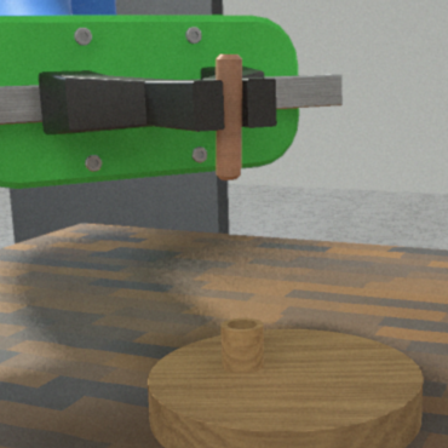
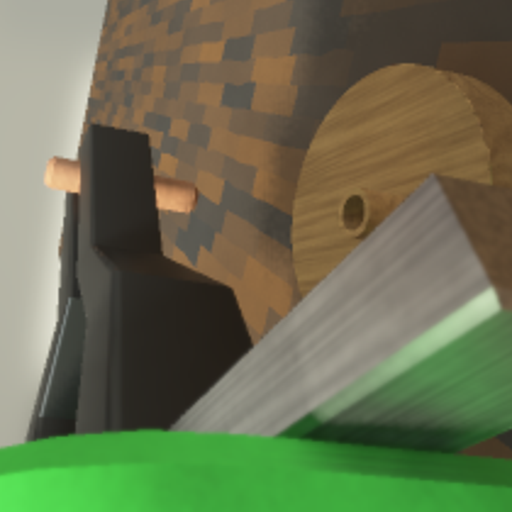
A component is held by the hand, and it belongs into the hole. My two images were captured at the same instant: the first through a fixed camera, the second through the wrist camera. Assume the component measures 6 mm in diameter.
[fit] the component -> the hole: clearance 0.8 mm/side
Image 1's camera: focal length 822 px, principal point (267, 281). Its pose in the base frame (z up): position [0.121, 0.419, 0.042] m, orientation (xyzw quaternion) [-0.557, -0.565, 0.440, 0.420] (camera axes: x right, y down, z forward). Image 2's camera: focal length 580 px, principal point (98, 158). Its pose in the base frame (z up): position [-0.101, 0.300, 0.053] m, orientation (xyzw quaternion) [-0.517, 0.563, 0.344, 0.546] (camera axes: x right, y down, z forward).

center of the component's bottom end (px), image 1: (228, 178)
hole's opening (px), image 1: (242, 324)
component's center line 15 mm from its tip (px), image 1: (229, 115)
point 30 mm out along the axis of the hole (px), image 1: (239, 205)
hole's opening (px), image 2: (353, 212)
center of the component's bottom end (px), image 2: (194, 198)
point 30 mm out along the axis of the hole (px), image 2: (219, 188)
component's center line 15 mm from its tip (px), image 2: (119, 184)
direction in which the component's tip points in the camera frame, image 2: [0.97, 0.19, 0.13]
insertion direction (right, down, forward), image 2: [0.97, 0.18, 0.17]
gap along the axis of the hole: 35.8 mm
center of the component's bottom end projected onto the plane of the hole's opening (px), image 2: (361, 227)
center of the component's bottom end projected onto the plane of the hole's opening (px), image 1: (232, 320)
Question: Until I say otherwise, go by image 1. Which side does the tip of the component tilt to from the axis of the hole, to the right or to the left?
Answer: left
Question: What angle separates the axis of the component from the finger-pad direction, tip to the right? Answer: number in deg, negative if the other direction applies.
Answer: -1.7
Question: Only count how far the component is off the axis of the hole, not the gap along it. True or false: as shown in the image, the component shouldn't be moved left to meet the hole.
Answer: True
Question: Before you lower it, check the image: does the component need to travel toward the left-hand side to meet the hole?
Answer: No
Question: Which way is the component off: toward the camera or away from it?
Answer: Away from the camera, 3.7 mm.
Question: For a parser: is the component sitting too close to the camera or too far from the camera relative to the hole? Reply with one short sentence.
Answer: It is too far from the camera.
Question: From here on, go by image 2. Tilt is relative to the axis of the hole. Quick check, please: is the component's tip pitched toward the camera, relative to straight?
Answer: Yes
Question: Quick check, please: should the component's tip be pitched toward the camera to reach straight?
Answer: No
